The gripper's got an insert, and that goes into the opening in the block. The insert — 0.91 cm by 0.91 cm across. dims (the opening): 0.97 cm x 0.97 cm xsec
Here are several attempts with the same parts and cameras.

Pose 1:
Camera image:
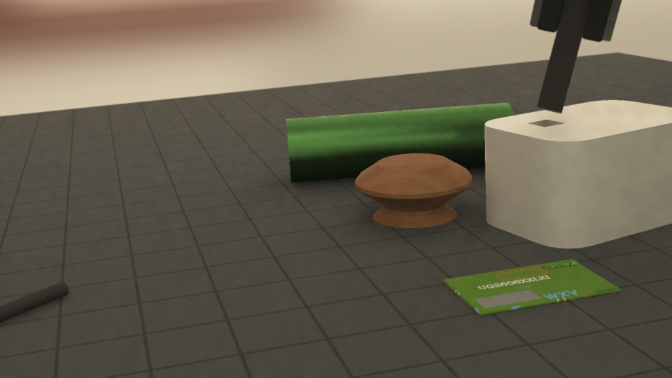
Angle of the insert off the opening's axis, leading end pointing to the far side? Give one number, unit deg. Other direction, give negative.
-14
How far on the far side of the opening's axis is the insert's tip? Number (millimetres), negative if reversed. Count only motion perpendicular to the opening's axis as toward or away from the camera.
1.1
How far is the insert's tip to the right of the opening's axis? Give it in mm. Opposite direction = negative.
1.2
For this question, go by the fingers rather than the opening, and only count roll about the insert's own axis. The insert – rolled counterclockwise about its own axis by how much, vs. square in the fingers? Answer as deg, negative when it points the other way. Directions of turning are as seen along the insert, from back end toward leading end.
1
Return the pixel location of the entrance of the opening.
(545, 123)
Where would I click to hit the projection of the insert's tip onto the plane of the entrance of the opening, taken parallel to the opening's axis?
(549, 122)

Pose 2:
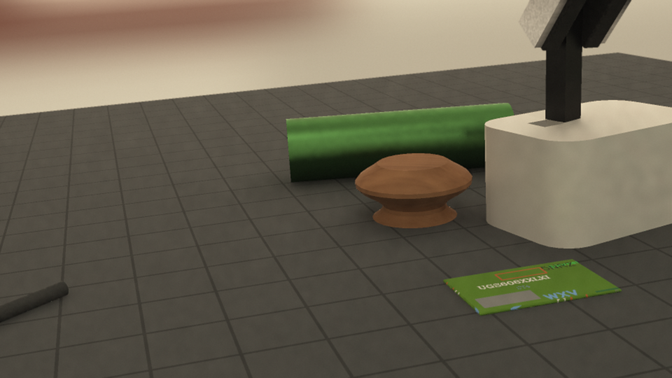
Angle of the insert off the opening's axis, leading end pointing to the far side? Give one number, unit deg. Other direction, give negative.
1
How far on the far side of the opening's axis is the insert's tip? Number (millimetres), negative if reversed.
6.3
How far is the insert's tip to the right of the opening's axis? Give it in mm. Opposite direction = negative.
6.1
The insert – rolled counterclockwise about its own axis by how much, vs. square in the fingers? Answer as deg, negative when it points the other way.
14
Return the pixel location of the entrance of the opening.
(545, 123)
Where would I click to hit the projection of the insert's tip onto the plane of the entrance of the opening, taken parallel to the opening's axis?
(563, 119)

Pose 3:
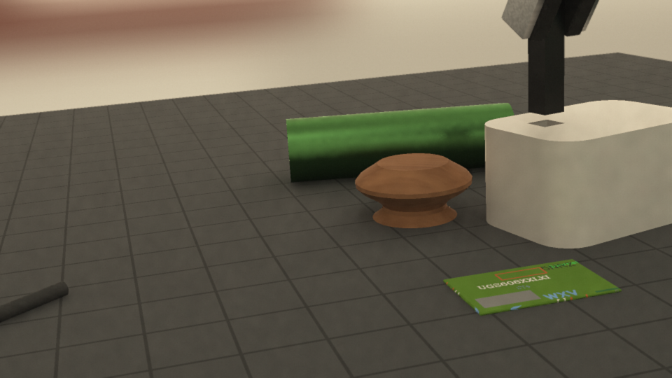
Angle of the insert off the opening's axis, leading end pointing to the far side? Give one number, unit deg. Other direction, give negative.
0
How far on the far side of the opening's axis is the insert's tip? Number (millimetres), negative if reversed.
0.0
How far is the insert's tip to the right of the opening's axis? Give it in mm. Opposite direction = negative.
0.0
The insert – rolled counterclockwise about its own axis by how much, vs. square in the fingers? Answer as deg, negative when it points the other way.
0
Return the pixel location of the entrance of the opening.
(545, 123)
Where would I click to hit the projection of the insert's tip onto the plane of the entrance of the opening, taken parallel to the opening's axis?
(545, 123)

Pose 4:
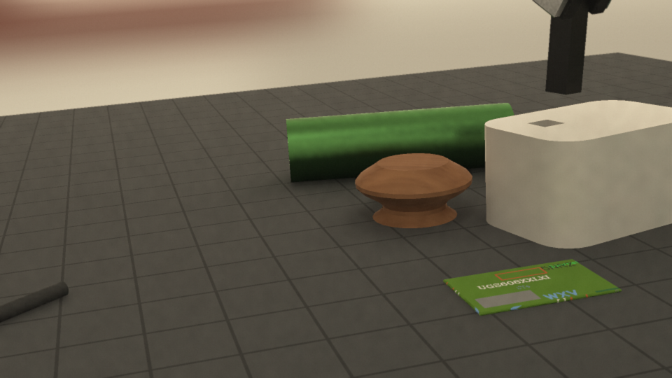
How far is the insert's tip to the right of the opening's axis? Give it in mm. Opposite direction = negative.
6.1
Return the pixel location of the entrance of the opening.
(545, 123)
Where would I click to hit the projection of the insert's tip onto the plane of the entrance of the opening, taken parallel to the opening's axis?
(563, 122)
